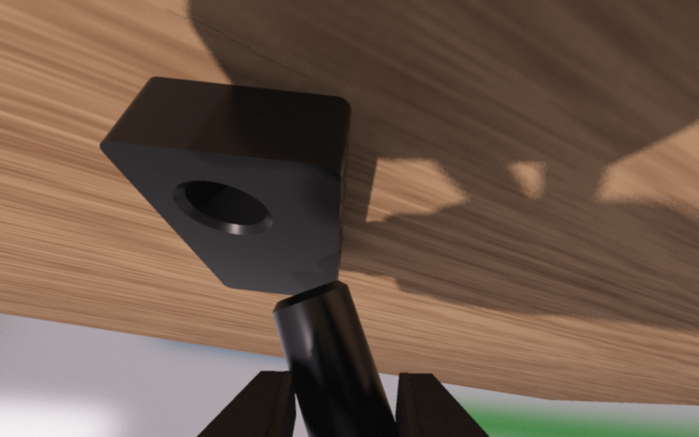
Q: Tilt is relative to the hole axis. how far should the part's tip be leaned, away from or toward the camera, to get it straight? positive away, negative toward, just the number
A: +11°
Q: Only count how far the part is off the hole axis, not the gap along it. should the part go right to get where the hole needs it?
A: no
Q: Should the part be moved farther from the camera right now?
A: No
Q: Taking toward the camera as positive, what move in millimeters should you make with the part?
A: 3.5 mm
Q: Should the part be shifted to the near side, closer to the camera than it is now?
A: Yes
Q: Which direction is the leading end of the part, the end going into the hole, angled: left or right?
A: left
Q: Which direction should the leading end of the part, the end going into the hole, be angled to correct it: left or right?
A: right
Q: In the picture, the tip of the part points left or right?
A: left
